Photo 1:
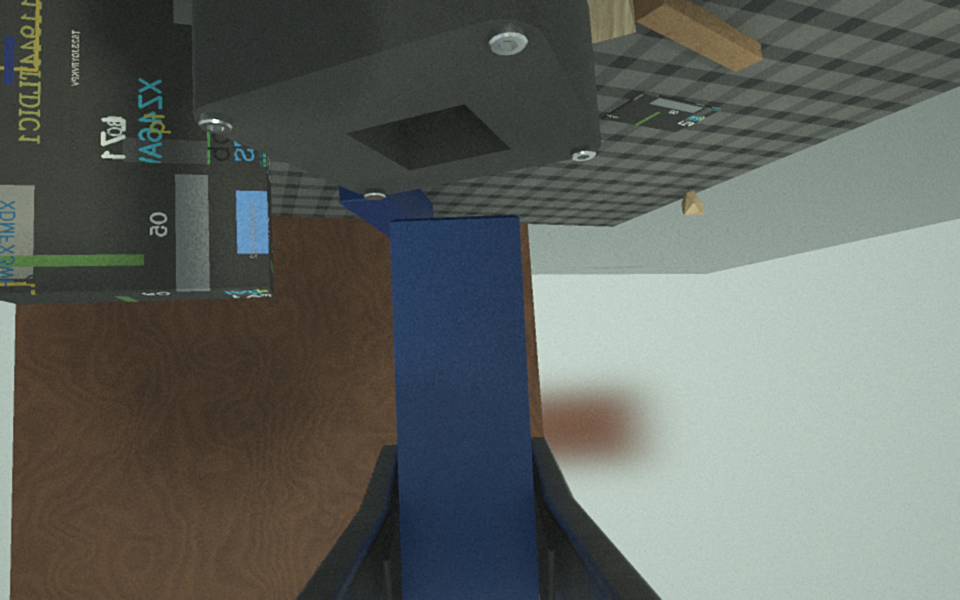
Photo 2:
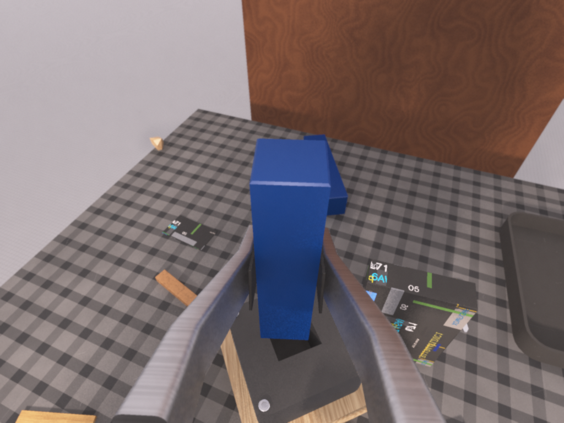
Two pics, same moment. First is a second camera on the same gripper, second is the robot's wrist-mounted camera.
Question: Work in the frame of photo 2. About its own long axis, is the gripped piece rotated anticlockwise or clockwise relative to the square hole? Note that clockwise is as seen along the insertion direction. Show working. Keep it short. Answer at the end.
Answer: Across its tip, its midline runs from (263, 316) to (306, 318)
Matched to the square hole, that would run from (265, 324) to (304, 310)
So it's rolled about 24° clockwise
So: clockwise

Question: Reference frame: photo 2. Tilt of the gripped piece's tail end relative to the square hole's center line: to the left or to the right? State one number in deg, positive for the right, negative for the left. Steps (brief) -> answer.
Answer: Tip at (285, 317)
50 mm back along its center line: (287, 269)
If it were straight, that would be at (285, 271)
The difference has a component of 1.8 px to the right
At about 1.97 px/mm, that's 1.8 / 1.97 = 0.9 mm
Its tail end leans asin(0.9 / 50) = 1° that way, so its tip points to the left
So: 1

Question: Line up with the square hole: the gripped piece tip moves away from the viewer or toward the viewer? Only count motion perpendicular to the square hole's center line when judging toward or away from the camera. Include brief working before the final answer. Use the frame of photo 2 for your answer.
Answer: Photo 2: tip at (285, 317), square hole at (291, 331)
Photo 1: tip at (455, 229), square hole at (433, 141)
Let g be the gap along the axis, d the offset away from photo 2's camera, and s the offset to the right in photo 2
s ≈ -4.1 mm
In photo 2 it looks 7.6 mm out along the axis: 0.41 g + 0.91 d + 0.02 s = 7.6
In photo 1 it looks 20.2 mm out along the axis: 0.93 g + 0.37 d + 0.02 s = 20.2
Solving: g = 22.5 mm, d = -1.7 mm
So: away

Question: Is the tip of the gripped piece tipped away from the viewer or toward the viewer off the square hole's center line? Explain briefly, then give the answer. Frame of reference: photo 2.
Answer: Tip at (285, 317)
50 mm back along its center line: (287, 269)
If it were straight, that would be at (285, 271)
The difference has a component of 2.3 px away from the viewer
At about 1.66 px/mm, that's 2.3 / 1.66 = 1.4 mm
Its tail end leans asin(1.4 / 50) = 2° that way, so its tip points toward the viewer
So: toward

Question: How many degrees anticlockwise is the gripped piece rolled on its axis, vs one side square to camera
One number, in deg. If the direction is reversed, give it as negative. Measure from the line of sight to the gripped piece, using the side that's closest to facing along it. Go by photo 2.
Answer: 0

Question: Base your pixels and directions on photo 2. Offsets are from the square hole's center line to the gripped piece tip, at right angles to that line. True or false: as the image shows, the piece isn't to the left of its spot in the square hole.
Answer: False
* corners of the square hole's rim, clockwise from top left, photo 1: (345, 133), (464, 104), (510, 149), (409, 170)
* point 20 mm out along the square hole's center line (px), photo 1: (437, 221)
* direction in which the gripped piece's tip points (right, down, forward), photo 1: [-0.05, -1.00, 0.08]
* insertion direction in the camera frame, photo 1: [-0.07, -0.99, 0.10]
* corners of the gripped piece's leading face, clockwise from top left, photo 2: (265, 297), (306, 299), (306, 339), (262, 337)
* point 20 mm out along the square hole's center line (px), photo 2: (291, 317)
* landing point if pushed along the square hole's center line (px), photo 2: (285, 333)
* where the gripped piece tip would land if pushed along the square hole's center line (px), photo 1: (449, 138)

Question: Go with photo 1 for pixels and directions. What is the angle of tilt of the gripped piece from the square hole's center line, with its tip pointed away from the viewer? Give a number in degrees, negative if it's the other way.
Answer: -2

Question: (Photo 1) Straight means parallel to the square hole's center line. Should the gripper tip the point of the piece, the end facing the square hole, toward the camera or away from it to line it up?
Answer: Away from it
